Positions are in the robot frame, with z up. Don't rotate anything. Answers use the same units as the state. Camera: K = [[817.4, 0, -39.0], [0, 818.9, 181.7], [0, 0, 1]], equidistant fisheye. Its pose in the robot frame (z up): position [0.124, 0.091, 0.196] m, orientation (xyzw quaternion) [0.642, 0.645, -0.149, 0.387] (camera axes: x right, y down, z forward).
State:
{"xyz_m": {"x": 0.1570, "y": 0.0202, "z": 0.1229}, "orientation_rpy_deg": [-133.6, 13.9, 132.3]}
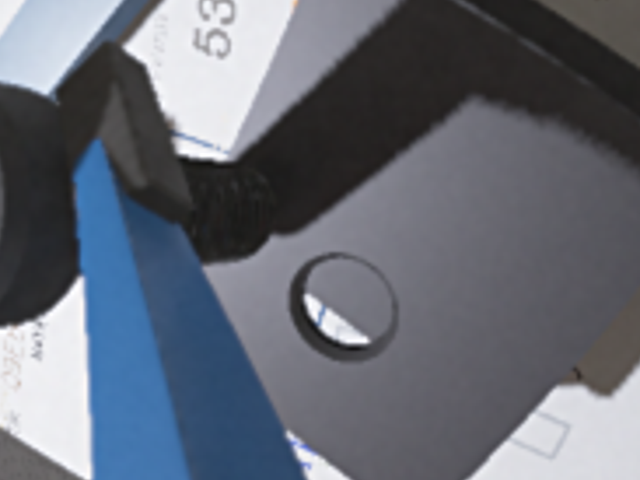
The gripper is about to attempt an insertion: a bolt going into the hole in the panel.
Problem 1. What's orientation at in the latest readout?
[-133.6, 13.9, 132.3]

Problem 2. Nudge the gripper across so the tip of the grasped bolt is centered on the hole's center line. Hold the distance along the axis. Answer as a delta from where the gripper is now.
{"x": 0.0192, "y": 0.0222, "z": 0.0000}
